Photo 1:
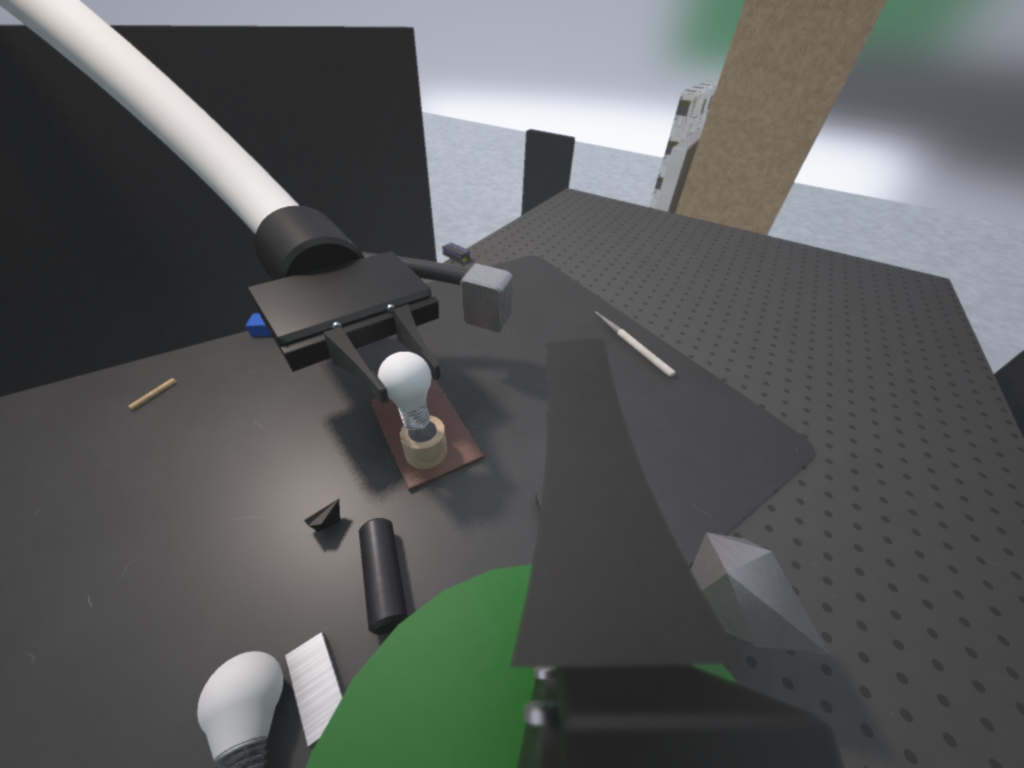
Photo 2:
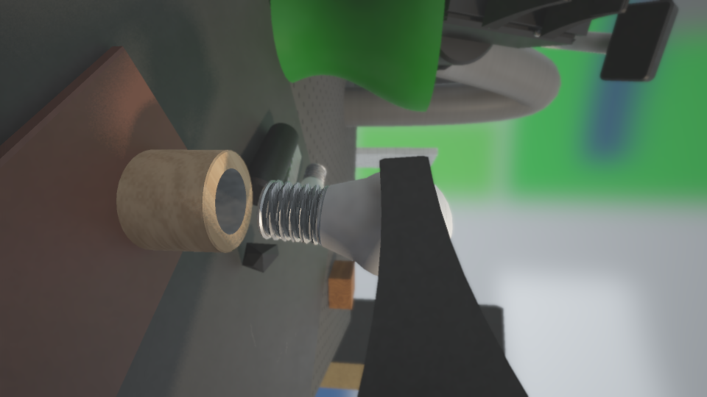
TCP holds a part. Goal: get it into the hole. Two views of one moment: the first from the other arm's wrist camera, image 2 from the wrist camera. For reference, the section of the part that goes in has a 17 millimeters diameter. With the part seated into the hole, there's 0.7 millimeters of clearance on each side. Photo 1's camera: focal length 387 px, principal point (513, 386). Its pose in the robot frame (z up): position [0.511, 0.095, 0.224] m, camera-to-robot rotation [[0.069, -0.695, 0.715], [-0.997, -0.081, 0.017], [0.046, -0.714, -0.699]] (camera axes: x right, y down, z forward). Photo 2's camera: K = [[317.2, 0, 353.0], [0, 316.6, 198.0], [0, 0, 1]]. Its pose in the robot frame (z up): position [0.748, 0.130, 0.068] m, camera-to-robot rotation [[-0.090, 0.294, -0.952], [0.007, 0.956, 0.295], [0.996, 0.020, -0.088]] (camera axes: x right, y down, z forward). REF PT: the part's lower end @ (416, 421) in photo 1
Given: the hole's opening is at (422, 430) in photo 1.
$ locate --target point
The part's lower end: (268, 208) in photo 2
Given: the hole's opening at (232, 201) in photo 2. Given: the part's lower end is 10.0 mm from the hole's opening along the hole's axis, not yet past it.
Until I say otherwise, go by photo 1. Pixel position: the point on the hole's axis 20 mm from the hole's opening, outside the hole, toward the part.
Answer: (418, 410)

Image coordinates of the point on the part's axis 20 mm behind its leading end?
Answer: (410, 397)

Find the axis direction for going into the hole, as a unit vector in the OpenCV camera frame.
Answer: [-0.05, 0.71, 0.70]

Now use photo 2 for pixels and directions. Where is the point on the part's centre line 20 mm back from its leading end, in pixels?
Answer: (338, 217)

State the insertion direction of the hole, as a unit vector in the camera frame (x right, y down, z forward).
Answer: [-1.00, -0.02, 0.09]

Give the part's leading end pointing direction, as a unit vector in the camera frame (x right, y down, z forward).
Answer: [-0.99, -0.11, 0.12]

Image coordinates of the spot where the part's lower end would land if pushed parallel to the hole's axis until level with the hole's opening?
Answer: (234, 208)

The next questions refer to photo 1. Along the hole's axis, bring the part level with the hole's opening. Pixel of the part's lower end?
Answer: (418, 431)

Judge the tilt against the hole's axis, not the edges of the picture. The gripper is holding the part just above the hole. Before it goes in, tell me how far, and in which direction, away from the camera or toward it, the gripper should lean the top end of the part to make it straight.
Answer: 5 degrees, toward the camera

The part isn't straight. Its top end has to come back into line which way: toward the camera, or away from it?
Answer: toward

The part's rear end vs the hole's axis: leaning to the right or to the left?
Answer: Left

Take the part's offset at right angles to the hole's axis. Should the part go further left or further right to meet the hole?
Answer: right

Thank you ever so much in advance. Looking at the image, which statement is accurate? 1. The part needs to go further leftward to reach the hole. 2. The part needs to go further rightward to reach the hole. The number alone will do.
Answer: 2

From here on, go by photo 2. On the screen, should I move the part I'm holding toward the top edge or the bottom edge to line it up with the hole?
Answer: top

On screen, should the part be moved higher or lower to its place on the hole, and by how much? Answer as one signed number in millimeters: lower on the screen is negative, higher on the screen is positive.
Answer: +2 mm
